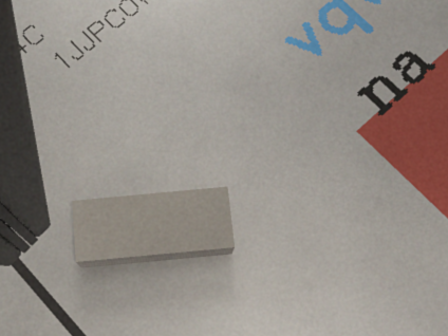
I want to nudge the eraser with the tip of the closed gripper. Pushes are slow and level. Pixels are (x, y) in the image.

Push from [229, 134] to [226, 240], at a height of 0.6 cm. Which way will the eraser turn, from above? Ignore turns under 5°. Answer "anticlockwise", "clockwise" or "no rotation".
clockwise

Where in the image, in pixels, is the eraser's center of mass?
[153, 227]

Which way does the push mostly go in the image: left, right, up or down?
down
